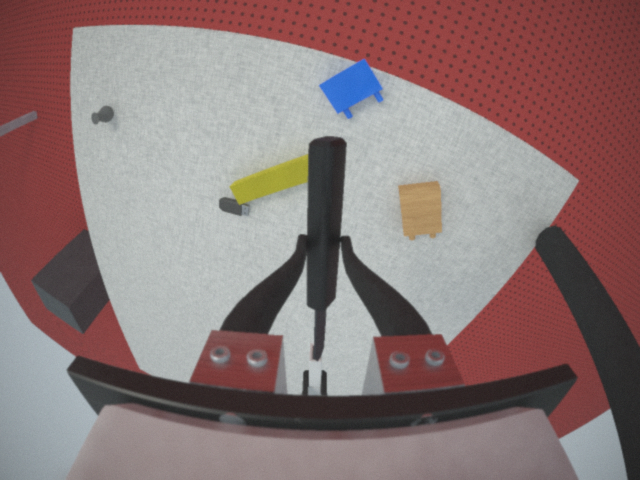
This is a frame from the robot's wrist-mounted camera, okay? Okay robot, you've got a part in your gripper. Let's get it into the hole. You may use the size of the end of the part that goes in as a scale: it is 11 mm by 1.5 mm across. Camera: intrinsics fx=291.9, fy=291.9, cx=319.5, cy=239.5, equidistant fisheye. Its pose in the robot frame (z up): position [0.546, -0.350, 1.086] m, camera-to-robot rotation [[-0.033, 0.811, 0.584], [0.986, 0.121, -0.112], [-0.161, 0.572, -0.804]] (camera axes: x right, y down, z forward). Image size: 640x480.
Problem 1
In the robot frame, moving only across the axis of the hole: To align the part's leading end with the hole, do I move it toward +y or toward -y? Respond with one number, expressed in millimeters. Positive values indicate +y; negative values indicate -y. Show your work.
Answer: Move to the right ≈ -2.2 mm, along [-0.01, 0.99, -0.14]
Move further from the camera ≈ 14.2 mm, along [0.15, -0.14, -0.98]
y: -2.2 × 0.99 + 14.2 × -0.14 = -4.2 mm
So: -4.2
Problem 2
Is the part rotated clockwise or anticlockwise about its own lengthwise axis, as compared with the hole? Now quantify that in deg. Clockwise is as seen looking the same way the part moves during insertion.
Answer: 31° clockwise
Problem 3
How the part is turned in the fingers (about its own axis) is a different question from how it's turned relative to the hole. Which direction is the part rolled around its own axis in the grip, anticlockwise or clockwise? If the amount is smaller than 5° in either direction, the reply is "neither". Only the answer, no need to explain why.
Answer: Clockwise
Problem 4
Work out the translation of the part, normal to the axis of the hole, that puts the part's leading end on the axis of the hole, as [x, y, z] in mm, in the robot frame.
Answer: [2.1, -4.2, -13.6]
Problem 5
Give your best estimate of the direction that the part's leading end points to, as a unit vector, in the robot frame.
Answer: [0.99, 0.02, 0.11]
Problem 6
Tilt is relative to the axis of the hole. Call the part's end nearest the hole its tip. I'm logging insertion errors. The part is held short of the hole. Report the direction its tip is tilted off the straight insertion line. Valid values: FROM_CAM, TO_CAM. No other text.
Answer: FROM_CAM
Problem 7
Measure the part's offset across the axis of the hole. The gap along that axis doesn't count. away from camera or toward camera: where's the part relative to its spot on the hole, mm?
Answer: toward camera, 14.2 mm
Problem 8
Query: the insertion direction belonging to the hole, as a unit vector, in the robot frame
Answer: [0.99, 0.03, 0.14]
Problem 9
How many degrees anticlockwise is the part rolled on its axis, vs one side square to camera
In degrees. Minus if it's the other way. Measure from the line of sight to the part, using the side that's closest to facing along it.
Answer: -29
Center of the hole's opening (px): [315, 351]
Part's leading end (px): [318, 359]
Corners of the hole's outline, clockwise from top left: [312, 344], [318, 345], [318, 359], [312, 359]
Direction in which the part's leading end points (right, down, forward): [-0.03, 0.87, 0.49]
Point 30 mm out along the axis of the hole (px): [316, 321]
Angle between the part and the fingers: 84°
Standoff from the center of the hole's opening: 8.6 mm
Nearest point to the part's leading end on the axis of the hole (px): [315, 344]
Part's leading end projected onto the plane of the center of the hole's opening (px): [318, 367]
